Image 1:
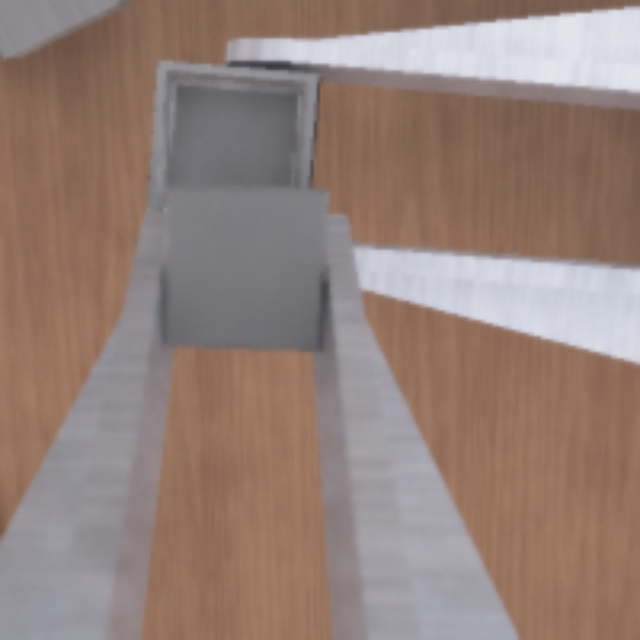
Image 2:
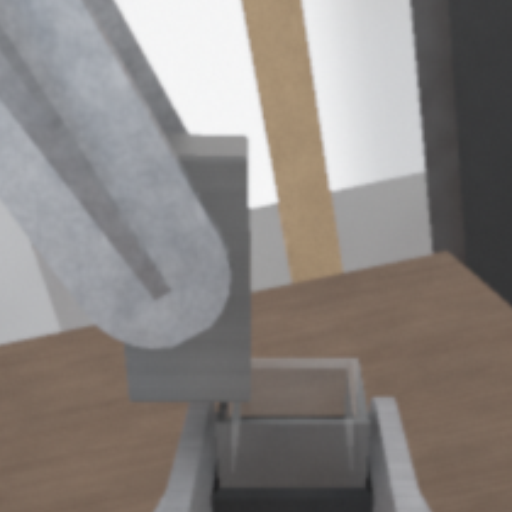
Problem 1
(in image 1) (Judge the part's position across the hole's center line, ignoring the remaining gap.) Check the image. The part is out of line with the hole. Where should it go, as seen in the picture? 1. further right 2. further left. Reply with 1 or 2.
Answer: 2
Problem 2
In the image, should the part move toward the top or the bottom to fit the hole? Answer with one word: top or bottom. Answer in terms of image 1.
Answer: top
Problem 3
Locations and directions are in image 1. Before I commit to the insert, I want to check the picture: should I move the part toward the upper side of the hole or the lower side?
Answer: Move it toward the upper side in the picture.
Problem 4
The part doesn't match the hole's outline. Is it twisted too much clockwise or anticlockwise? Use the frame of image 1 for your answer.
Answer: anticlockwise
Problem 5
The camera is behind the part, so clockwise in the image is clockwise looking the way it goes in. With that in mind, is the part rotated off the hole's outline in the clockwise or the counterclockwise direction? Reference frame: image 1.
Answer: It's rotated off in the counterclockwise direction.
